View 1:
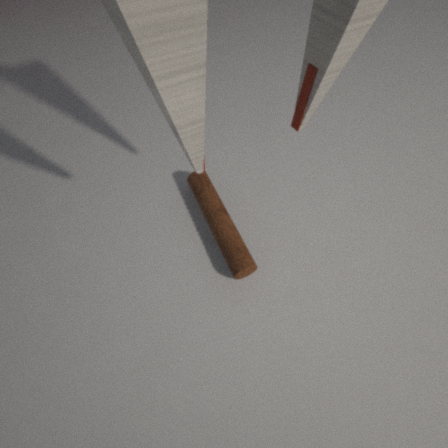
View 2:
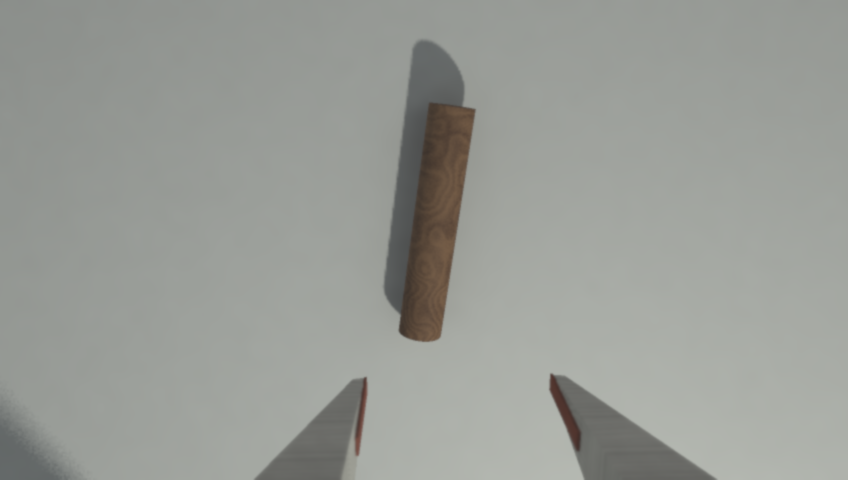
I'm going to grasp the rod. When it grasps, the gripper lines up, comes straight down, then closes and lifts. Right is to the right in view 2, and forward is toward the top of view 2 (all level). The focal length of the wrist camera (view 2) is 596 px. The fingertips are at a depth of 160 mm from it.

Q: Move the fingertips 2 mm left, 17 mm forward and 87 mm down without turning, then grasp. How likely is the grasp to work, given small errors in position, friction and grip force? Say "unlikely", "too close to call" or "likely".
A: likely
